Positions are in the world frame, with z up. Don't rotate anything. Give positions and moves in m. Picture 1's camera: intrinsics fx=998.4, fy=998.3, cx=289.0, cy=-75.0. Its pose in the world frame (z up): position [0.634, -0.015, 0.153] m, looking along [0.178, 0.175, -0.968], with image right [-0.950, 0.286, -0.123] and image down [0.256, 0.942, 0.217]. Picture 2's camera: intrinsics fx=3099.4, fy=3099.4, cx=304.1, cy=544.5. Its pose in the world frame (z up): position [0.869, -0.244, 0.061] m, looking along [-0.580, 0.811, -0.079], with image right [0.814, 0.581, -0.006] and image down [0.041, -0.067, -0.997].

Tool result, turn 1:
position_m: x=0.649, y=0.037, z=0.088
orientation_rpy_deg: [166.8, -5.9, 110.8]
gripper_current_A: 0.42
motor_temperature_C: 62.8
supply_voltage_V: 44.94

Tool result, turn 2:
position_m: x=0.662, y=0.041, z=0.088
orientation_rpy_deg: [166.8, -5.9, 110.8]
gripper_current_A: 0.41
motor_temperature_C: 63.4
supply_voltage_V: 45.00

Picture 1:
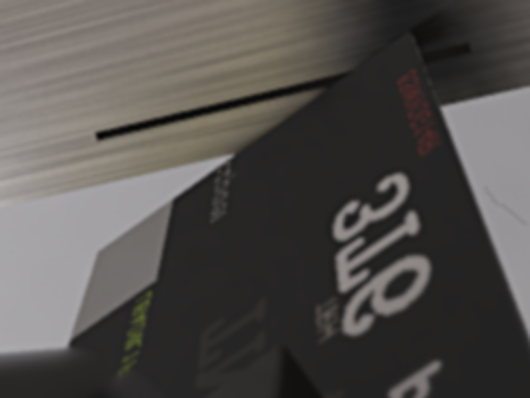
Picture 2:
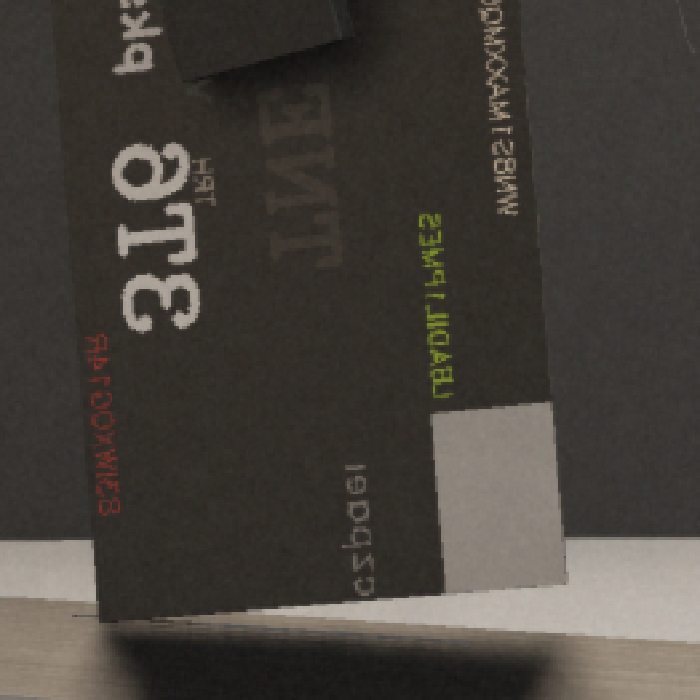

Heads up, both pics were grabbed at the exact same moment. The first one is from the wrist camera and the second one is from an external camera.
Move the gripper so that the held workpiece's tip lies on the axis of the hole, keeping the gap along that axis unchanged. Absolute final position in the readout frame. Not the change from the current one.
x=0.657, y=0.035, z=0.087
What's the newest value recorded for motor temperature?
63.4 C
